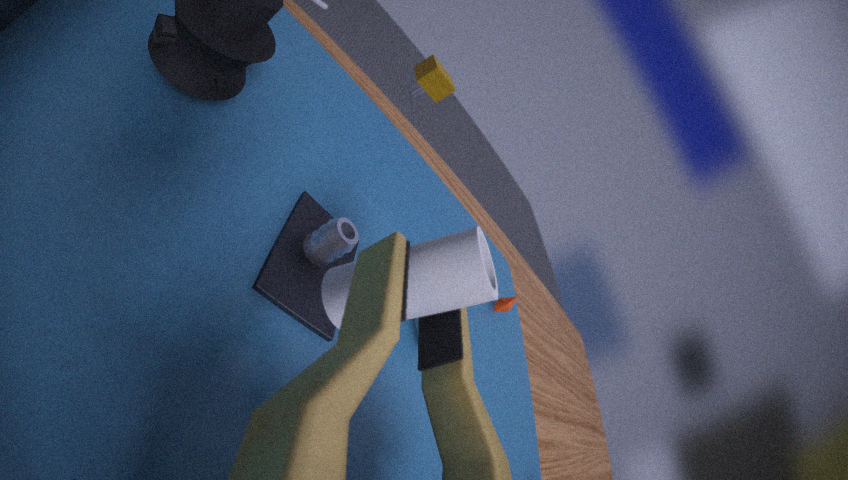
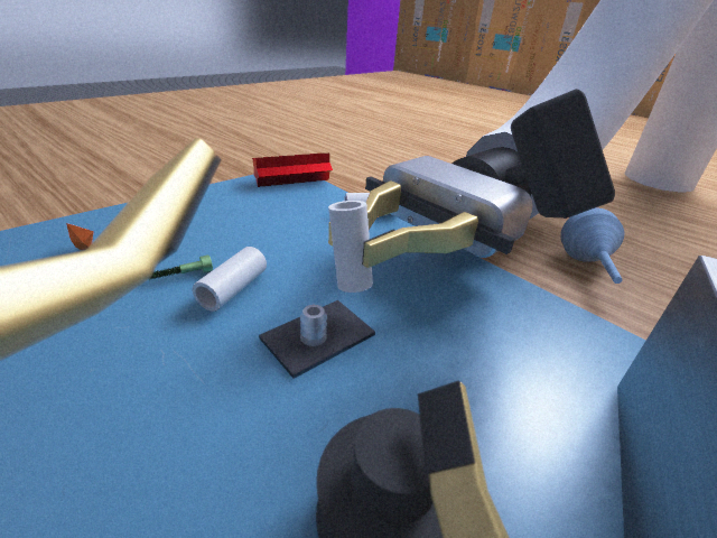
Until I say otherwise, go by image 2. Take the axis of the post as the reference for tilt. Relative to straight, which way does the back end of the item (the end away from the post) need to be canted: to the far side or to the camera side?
Camera side
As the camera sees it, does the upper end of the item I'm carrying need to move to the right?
Yes
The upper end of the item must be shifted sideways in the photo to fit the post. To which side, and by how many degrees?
Right, 8°
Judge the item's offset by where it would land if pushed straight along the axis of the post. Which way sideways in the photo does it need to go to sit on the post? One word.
left
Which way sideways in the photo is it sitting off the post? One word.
right
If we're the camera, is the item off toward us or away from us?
away from us
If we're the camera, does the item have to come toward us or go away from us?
toward us
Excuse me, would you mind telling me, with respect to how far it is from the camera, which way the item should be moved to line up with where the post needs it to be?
Nearer the camera
